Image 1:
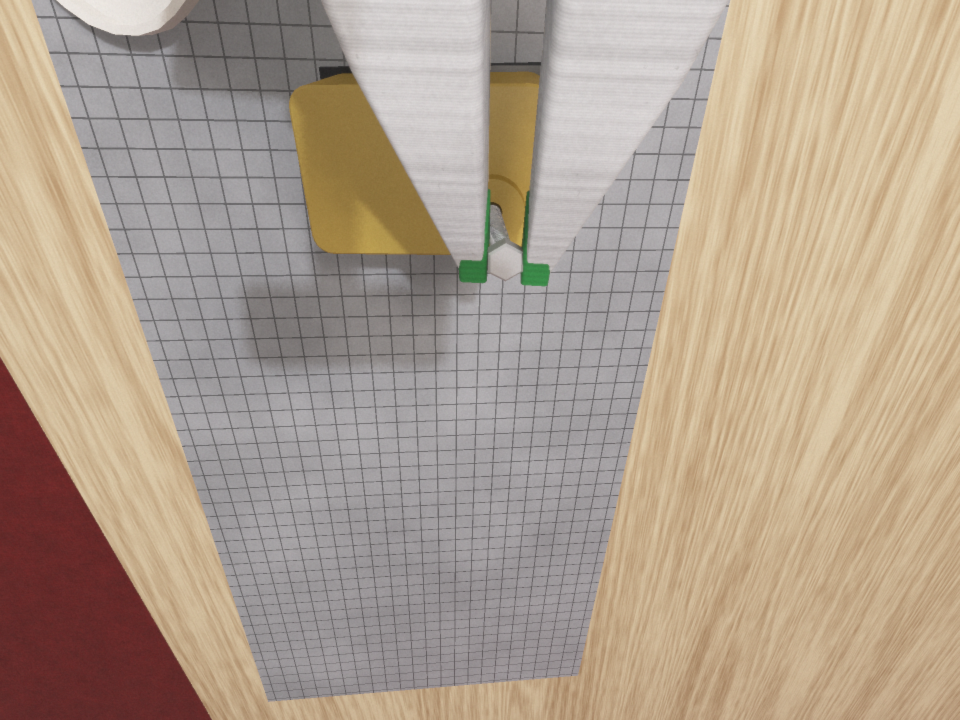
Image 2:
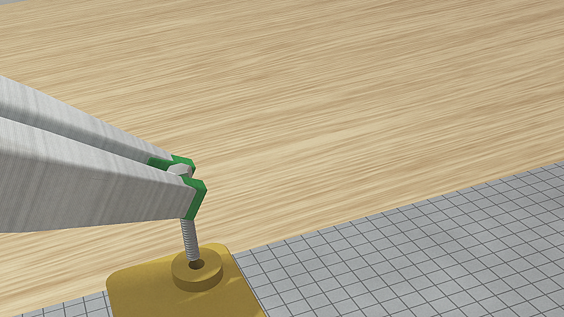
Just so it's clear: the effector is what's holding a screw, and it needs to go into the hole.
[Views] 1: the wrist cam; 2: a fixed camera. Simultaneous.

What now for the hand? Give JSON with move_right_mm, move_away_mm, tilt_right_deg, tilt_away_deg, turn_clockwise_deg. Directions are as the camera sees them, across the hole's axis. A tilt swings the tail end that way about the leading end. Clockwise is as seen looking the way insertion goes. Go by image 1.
{"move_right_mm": 0.0, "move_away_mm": 0.8, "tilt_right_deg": -7, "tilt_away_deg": 1, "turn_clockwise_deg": 0}
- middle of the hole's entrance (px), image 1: (491, 212)
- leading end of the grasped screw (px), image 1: (491, 213)
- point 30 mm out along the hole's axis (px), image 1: (486, 250)
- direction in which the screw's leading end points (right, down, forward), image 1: [-0.07, -0.53, 0.84]
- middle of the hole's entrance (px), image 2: (196, 264)
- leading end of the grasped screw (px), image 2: (193, 257)
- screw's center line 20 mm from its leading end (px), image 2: (185, 209)
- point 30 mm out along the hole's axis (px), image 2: (187, 197)
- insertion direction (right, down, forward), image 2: [0.04, 0.83, 0.55]
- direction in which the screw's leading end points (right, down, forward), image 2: [0.08, 0.89, 0.45]
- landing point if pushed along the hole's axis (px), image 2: (194, 264)
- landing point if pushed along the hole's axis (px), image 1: (492, 209)

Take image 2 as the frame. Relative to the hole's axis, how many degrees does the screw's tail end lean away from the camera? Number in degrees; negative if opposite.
7

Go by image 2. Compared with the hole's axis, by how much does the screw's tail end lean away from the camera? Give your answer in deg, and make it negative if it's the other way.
7

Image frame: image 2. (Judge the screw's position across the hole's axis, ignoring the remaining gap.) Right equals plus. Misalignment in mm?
-1 mm

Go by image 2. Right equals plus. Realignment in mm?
1 mm
